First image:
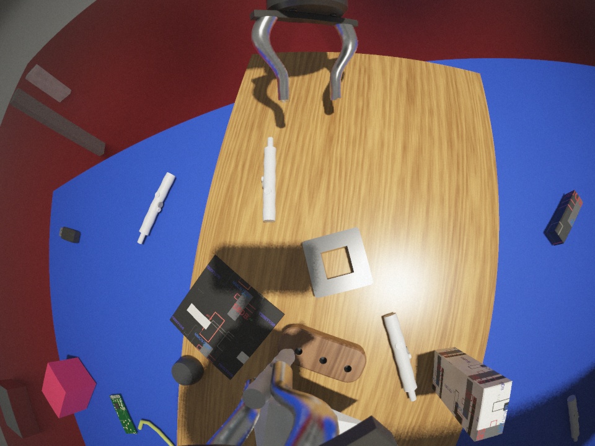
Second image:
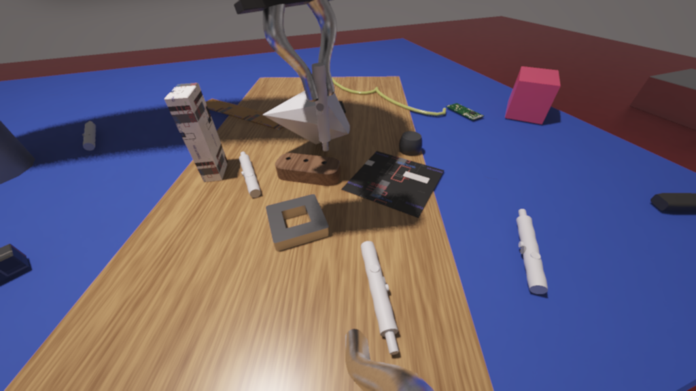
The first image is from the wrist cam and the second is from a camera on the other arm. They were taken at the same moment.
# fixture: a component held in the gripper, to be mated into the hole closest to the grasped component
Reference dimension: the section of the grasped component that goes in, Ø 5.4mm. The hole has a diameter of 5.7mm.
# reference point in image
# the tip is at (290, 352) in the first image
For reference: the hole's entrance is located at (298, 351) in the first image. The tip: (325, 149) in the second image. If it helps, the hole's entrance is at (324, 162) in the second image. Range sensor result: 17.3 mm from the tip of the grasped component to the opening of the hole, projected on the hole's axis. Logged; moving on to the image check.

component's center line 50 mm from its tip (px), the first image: (270, 377)
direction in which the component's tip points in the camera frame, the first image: [0.17, 0.19, 0.97]
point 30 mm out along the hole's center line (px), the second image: (321, 136)
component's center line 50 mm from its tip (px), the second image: (321, 98)
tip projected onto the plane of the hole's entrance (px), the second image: (327, 164)
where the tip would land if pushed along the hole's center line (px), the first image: (294, 346)

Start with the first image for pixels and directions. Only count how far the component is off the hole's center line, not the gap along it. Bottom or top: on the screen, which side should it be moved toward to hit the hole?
bottom

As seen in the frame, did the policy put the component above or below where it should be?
Above

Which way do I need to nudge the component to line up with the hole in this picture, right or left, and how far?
Right, 2.9 mm
